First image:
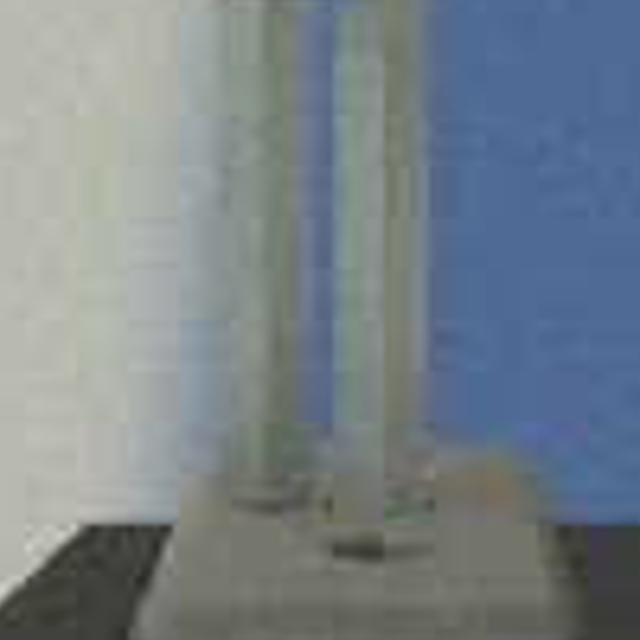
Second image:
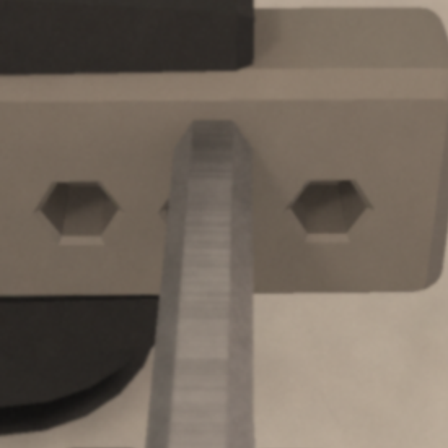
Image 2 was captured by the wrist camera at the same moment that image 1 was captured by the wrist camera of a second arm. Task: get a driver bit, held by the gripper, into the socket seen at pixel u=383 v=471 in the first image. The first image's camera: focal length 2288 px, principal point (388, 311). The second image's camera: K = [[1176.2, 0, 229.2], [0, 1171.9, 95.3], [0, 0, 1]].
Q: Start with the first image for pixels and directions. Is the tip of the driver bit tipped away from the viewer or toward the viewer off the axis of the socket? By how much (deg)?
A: 2° away
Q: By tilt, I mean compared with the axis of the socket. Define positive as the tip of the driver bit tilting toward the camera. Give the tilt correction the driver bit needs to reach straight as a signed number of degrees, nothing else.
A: 2
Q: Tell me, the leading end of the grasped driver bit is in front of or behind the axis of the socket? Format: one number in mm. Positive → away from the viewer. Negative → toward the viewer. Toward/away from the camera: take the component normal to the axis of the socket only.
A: -13
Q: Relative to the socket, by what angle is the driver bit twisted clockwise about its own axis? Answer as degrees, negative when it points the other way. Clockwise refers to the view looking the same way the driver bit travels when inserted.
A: 0
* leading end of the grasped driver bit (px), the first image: (268, 499)
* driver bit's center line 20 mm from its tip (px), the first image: (266, 256)
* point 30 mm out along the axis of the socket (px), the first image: (382, 125)
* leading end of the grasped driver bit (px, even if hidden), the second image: (213, 145)
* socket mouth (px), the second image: (329, 211)
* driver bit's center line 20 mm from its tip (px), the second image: (207, 269)
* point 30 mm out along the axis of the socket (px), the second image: (361, 417)
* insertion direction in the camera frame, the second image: [-0.03, -0.54, 0.84]
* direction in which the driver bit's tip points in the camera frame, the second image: [0.02, -0.53, 0.84]
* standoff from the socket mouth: 0 mm
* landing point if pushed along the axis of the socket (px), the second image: (213, 144)
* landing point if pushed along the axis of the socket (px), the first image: (268, 503)
